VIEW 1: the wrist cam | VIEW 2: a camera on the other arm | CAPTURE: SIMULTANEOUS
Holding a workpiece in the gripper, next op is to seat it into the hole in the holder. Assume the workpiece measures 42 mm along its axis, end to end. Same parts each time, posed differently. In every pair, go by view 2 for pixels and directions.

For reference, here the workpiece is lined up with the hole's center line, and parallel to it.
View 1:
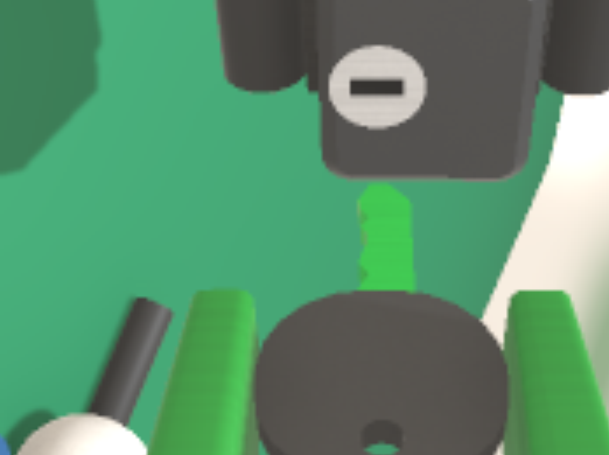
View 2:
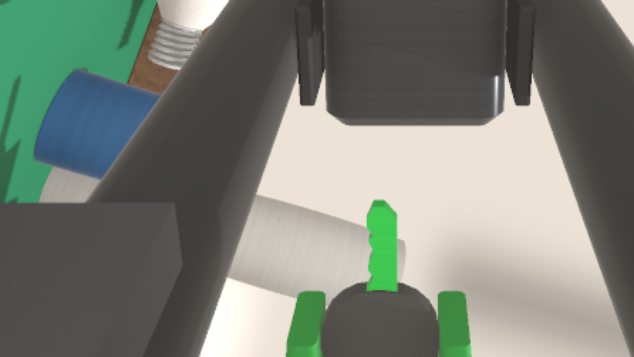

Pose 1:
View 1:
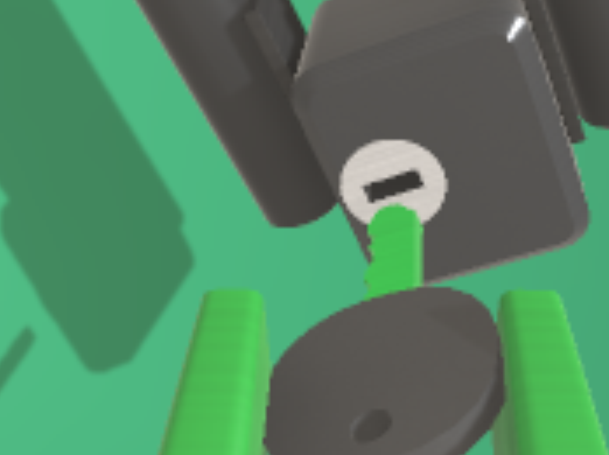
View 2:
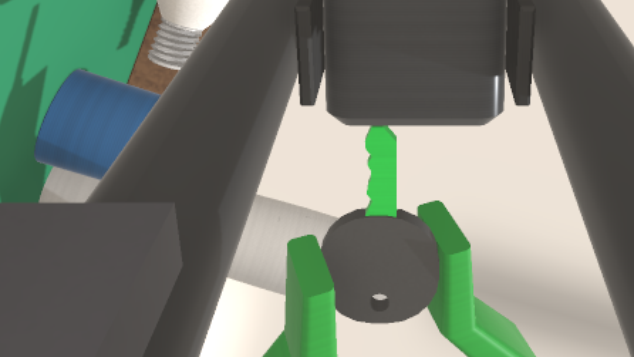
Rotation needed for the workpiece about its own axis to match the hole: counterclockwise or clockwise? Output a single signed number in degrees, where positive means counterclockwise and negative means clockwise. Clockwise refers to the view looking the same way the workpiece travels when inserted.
0.0
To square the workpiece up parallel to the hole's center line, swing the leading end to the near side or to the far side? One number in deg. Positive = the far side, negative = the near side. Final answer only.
0.0
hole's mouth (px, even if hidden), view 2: (377, 90)
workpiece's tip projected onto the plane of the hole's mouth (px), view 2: (377, 90)

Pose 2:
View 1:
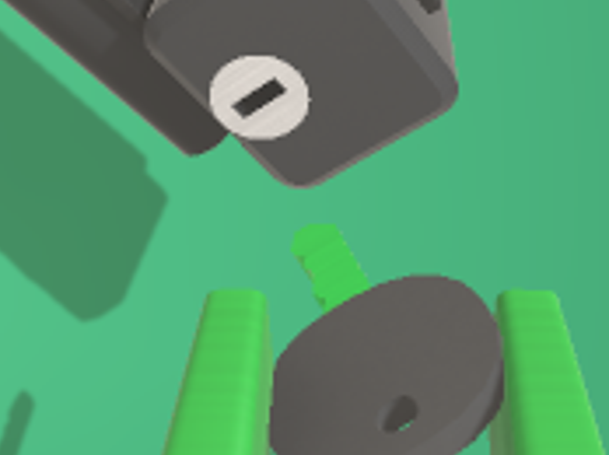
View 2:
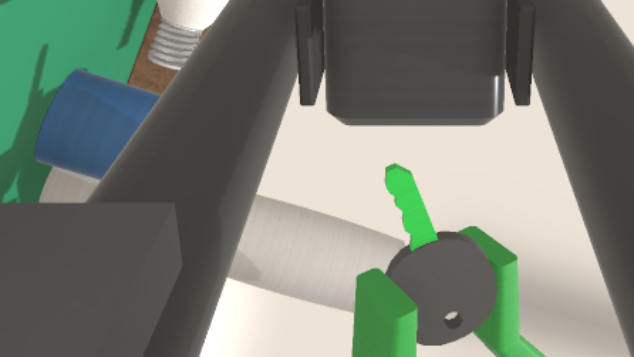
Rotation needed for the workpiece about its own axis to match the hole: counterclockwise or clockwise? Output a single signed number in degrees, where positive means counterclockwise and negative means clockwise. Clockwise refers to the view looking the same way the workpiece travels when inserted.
10.7
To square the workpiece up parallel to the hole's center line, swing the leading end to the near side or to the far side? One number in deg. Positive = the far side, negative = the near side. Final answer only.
-1.3
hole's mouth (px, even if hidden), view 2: (377, 90)
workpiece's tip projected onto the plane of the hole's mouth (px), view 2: (390, 72)

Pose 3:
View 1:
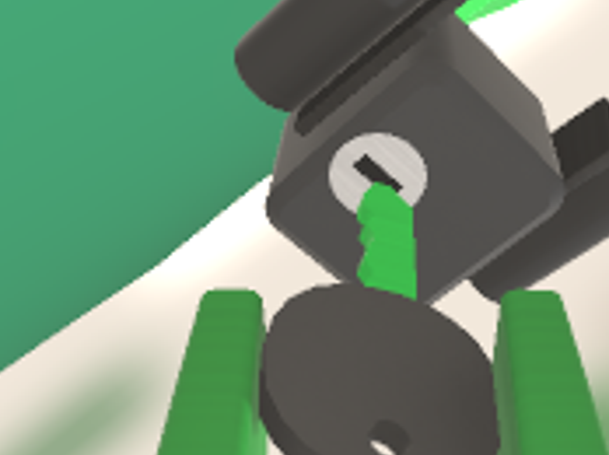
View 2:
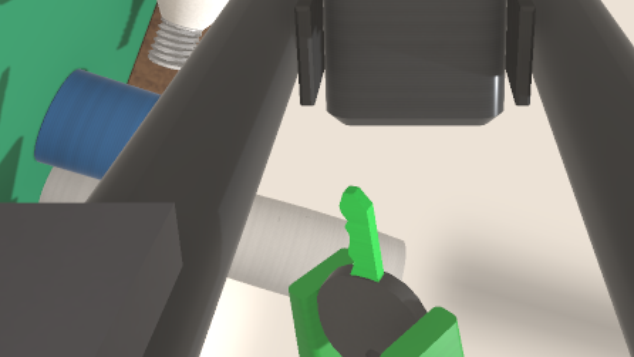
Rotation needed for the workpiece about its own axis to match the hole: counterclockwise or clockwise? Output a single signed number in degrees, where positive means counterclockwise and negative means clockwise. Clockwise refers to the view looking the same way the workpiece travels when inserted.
-25.6
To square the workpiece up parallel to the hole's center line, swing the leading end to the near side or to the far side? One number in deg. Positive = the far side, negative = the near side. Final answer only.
3.4
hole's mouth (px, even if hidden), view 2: (377, 90)
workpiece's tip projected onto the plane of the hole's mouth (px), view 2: (349, 102)

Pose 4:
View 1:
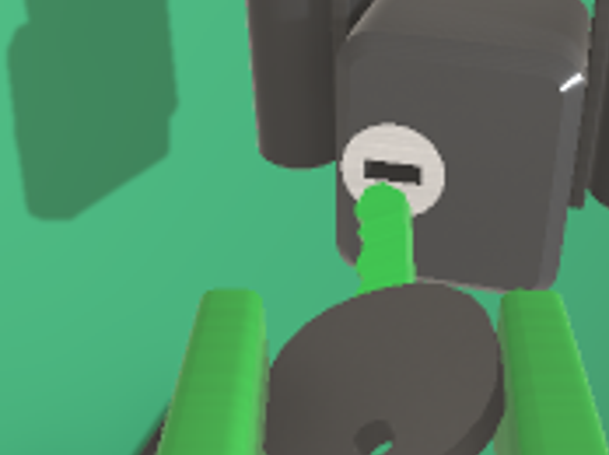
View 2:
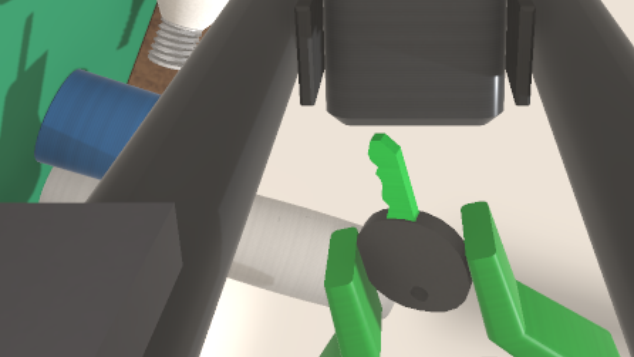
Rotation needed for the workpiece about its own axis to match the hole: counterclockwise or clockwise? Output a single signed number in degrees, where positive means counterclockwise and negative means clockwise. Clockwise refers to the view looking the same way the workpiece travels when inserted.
-21.6
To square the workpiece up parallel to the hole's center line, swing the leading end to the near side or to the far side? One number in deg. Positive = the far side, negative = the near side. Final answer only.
7.4
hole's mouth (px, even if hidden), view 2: (377, 90)
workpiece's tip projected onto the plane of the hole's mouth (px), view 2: (377, 94)

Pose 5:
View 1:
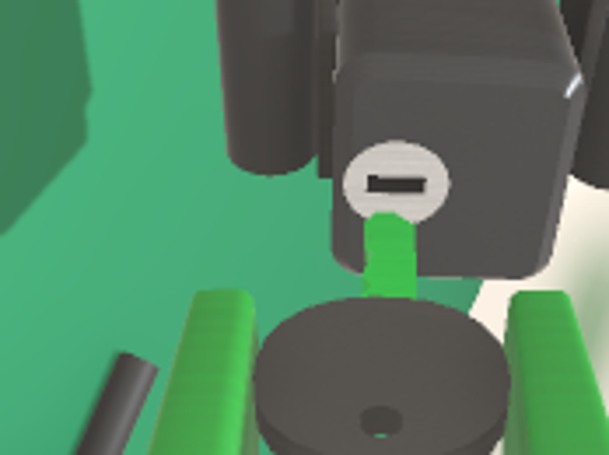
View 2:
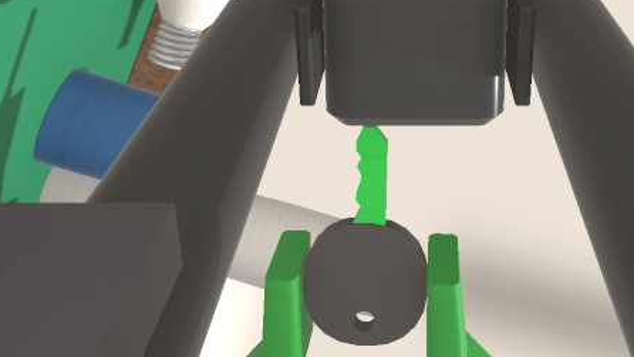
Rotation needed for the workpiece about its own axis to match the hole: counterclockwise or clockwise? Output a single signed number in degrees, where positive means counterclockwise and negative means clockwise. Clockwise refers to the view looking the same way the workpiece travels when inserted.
-2.3
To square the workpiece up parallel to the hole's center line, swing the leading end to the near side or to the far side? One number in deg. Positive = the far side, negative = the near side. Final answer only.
-8.8
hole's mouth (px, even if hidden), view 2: (377, 90)
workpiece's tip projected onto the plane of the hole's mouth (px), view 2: (369, 90)
